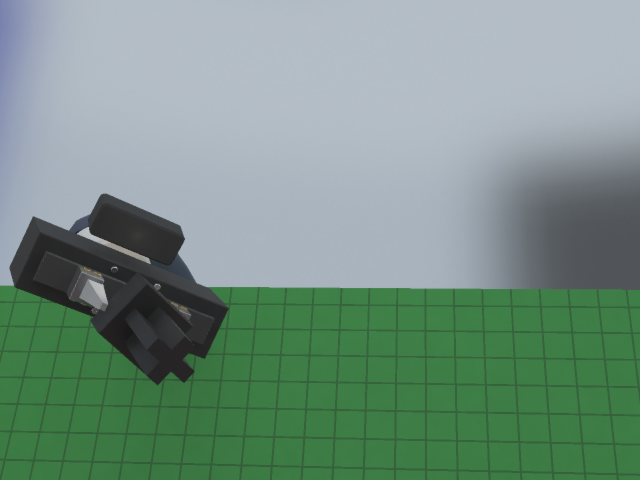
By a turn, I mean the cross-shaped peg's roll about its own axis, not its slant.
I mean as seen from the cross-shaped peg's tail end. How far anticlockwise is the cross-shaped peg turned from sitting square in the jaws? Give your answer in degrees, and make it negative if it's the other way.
20.5
